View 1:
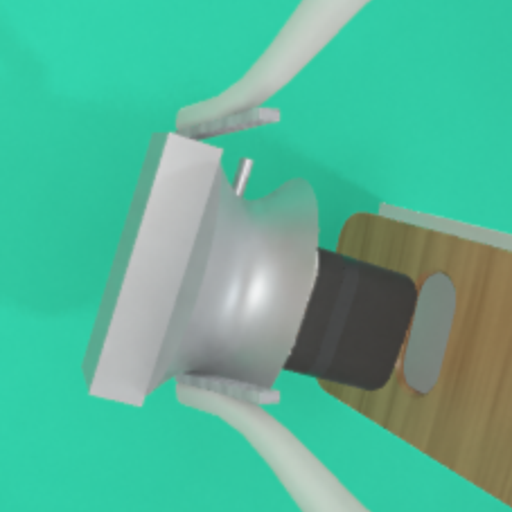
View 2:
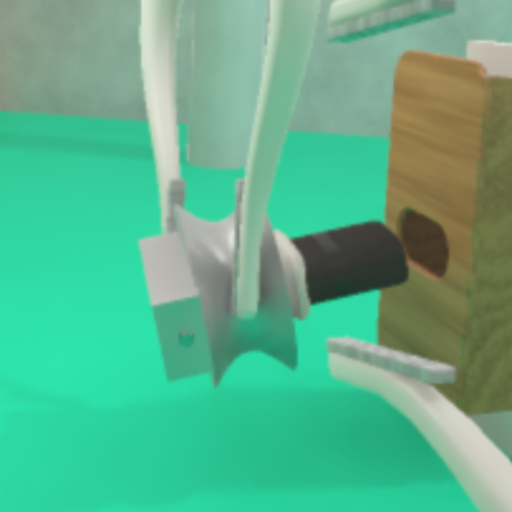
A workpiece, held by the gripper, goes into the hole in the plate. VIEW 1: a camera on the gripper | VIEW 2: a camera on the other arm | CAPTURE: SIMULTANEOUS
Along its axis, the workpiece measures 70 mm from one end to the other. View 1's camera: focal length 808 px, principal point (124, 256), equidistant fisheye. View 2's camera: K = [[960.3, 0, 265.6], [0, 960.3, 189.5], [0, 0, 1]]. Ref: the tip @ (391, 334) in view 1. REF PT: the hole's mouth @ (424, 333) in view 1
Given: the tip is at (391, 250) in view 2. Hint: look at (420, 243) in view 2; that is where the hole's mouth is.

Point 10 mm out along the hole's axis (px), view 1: (395, 331)
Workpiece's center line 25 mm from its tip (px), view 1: (302, 309)
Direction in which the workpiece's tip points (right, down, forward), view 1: [0.95, 0.27, 0.17]
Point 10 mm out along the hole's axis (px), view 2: (389, 244)
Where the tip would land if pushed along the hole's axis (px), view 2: (422, 248)
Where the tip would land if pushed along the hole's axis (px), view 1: (420, 336)

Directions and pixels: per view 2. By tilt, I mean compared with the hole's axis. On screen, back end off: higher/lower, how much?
Lower, 9°

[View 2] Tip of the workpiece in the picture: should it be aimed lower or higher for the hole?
lower

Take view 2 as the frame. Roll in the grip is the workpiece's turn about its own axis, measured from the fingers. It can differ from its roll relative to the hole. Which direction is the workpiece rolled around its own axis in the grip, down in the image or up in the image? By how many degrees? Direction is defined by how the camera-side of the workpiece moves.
9° down

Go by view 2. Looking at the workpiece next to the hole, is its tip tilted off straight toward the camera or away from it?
Its tip is tilted off toward the camera.

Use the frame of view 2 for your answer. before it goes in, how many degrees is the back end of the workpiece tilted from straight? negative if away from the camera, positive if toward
-11°

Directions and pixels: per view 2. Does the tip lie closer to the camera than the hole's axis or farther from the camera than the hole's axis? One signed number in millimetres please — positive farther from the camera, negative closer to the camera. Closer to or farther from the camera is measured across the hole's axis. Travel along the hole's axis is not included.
-0.6

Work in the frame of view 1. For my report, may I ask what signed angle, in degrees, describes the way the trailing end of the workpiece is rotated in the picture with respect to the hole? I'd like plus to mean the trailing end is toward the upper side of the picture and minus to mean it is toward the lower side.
+10°

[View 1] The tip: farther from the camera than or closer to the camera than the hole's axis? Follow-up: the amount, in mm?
1.6 mm farther

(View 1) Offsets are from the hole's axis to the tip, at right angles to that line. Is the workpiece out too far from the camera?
Yes

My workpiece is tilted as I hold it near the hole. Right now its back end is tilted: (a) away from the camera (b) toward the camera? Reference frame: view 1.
a
